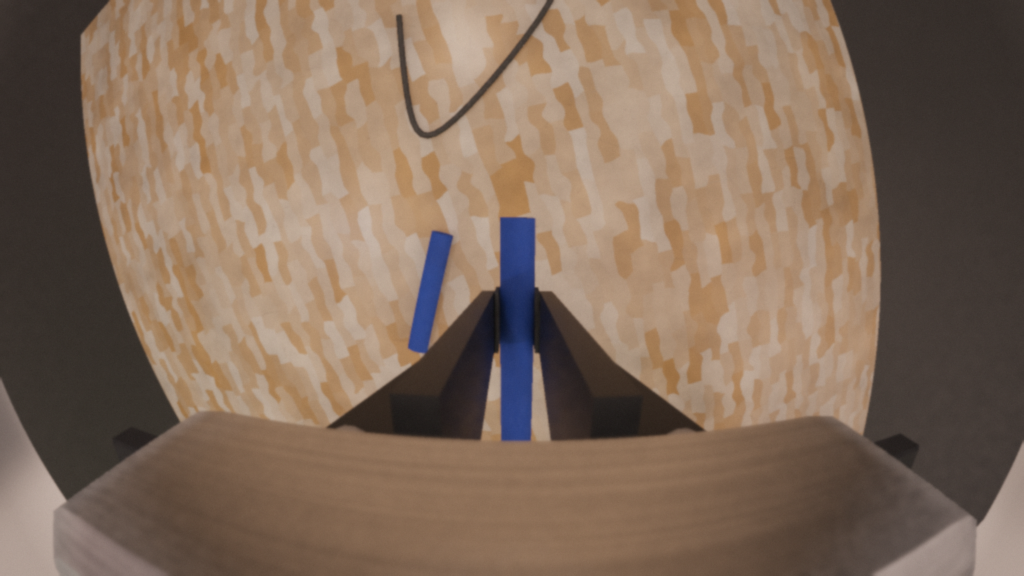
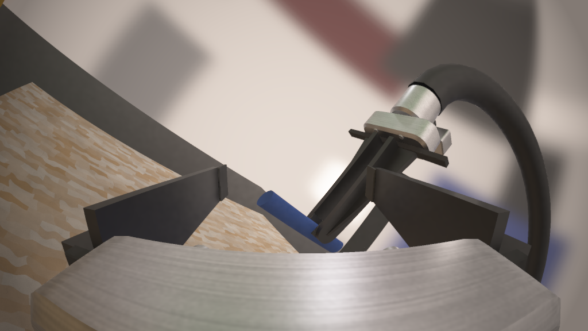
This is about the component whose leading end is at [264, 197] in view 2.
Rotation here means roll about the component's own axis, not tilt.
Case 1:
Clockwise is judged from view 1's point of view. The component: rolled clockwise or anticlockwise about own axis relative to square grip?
anticlockwise

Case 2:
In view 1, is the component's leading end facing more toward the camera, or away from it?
away

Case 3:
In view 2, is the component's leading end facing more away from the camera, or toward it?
toward

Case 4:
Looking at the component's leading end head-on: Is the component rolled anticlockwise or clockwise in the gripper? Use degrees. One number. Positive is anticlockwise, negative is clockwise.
-30

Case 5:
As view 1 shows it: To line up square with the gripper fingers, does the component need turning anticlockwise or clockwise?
clockwise
